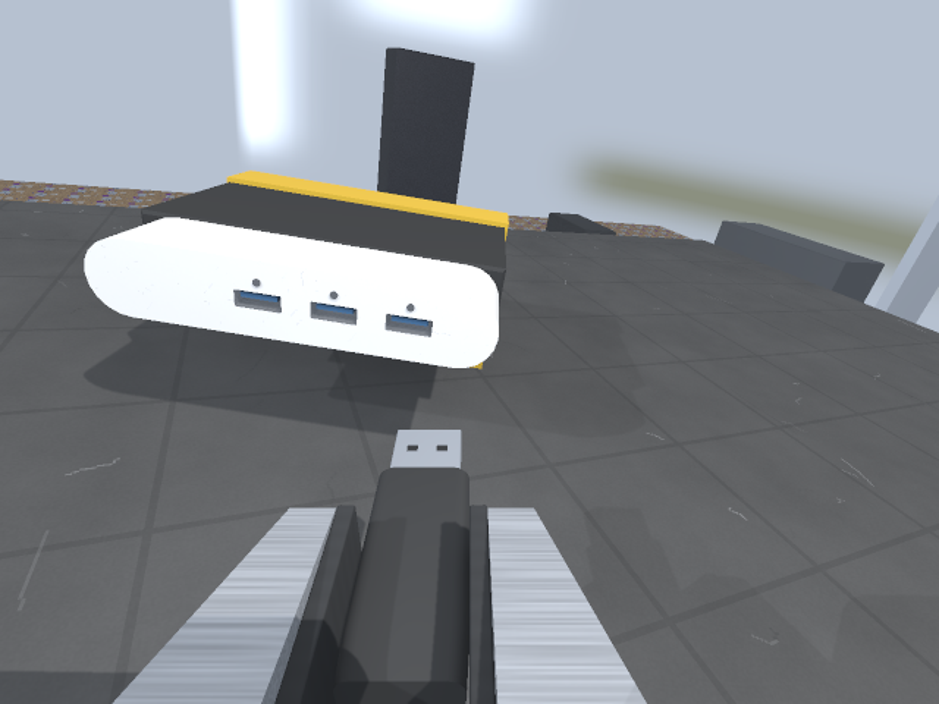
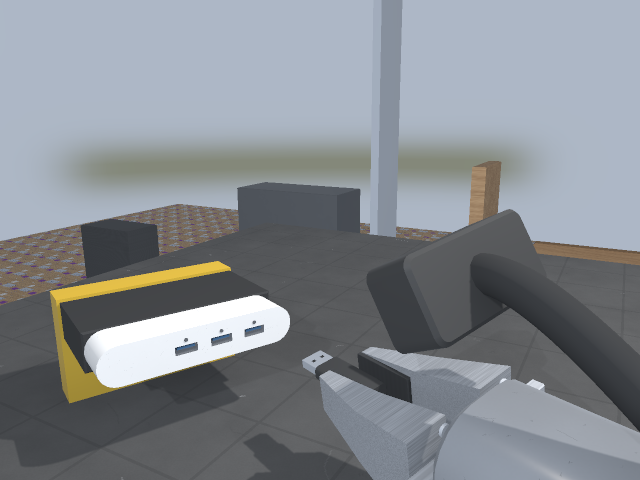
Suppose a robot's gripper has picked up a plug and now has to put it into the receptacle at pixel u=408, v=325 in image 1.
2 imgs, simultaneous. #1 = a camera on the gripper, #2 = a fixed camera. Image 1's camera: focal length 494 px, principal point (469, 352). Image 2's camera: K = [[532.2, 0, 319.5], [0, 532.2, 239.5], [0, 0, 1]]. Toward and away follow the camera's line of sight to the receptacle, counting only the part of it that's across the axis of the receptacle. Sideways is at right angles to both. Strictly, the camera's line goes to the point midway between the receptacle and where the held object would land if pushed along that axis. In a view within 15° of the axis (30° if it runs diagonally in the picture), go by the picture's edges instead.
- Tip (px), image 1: (430, 438)
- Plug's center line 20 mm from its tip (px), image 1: (420, 518)
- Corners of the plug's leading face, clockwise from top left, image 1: (397, 428), (461, 428), (461, 447), (399, 447)
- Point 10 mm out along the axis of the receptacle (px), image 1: (402, 342)
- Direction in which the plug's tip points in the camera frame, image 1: [0.00, -0.47, 0.88]
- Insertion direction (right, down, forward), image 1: [0.05, -0.45, 0.89]
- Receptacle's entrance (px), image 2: (254, 330)
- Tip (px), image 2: (311, 358)
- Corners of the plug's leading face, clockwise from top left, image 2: (301, 359), (320, 349), (321, 357), (302, 367)
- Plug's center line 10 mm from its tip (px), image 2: (324, 365)
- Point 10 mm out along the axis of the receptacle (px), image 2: (263, 336)
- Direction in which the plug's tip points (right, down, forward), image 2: [-0.62, -0.19, 0.76]
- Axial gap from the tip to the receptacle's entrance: 40 mm
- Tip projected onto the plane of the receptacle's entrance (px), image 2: (271, 332)
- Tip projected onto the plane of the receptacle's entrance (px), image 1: (448, 345)

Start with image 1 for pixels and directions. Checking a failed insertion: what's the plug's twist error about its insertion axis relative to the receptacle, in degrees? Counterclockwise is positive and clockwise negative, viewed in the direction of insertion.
9°

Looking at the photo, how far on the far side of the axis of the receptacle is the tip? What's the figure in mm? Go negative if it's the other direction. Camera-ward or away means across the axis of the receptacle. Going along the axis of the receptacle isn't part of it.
+2

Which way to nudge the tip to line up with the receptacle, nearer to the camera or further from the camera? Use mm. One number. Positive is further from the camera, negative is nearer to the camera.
-2

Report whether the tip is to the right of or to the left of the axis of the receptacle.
Right

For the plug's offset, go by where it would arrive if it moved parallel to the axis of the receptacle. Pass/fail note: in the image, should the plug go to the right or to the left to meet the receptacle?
To the left

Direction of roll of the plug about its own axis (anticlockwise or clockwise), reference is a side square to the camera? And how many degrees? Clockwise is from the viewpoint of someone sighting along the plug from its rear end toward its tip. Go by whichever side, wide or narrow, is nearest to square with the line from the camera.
7° anticlockwise

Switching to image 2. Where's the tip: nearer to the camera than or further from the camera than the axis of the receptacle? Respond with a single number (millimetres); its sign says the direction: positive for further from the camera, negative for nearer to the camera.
+11

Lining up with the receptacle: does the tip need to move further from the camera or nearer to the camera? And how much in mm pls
11 mm nearer
